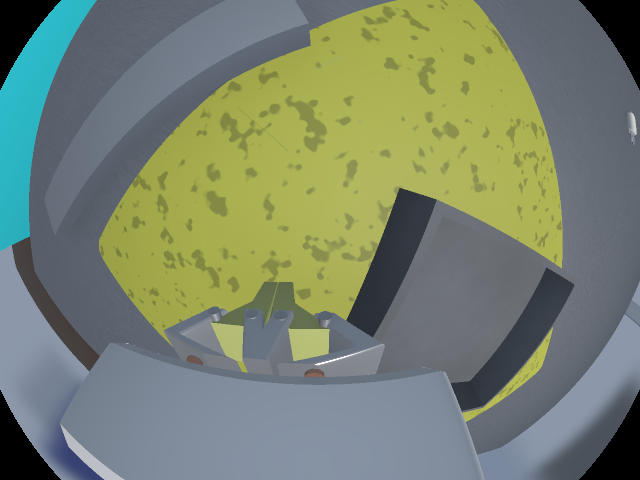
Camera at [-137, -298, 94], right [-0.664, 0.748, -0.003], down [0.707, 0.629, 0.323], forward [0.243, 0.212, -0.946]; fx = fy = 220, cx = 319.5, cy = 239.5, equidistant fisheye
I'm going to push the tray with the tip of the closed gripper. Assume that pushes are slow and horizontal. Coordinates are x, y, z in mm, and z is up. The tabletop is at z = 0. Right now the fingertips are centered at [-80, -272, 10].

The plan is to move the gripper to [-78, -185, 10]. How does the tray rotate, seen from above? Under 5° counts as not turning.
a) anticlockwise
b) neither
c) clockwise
a

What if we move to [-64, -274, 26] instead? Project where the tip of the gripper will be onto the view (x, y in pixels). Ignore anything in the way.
[251, 338]

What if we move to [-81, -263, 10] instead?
[297, 311]

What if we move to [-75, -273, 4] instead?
[276, 299]

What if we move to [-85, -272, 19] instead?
[284, 307]

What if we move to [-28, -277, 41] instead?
[207, 386]
